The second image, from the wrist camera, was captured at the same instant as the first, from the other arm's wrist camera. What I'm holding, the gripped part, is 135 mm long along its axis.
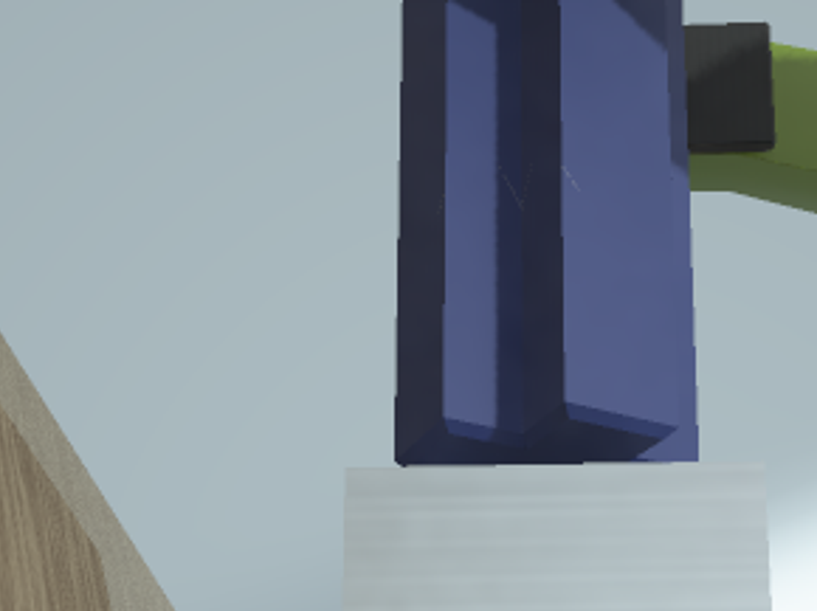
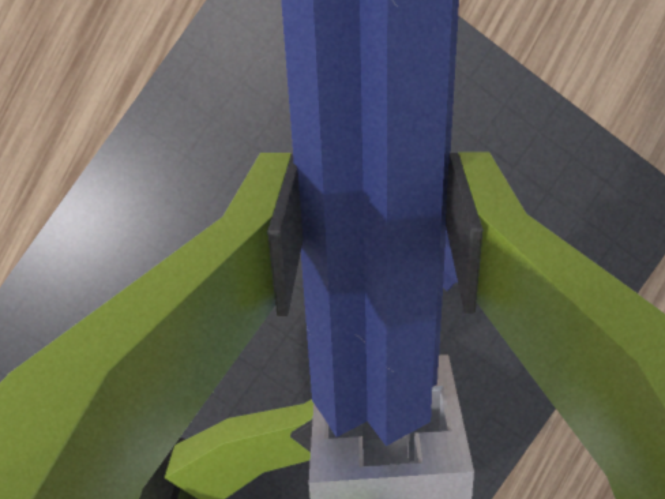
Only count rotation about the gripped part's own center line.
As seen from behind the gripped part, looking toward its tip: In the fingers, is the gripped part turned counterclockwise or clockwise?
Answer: Counterclockwise
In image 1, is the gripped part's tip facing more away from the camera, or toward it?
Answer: Toward
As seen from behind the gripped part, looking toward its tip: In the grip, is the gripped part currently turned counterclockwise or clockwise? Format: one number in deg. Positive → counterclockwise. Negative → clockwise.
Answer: 31.5
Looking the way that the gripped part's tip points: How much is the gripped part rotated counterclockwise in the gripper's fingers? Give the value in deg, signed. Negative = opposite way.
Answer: 31.5
